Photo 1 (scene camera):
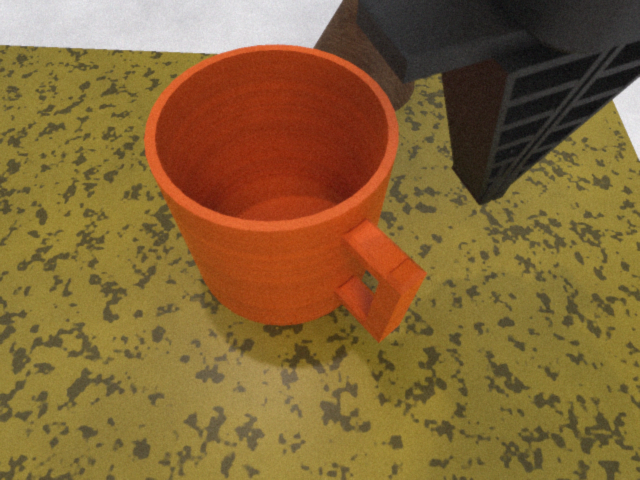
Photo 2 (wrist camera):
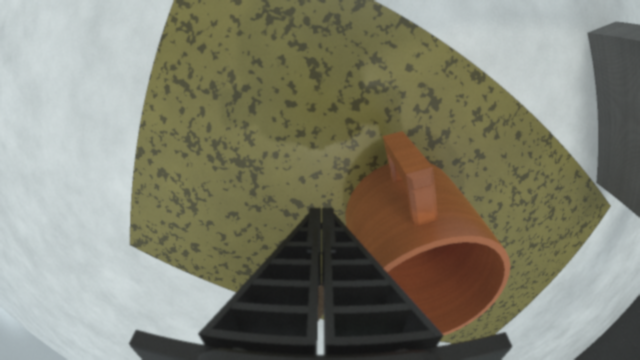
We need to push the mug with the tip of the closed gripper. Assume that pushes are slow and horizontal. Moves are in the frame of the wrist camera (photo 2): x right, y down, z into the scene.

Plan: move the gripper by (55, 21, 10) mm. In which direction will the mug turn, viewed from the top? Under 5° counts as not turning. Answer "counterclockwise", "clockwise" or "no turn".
clockwise

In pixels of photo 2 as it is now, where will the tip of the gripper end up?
(429, 259)

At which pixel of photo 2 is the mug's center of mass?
(414, 236)

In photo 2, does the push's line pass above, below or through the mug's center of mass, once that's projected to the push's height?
Above it
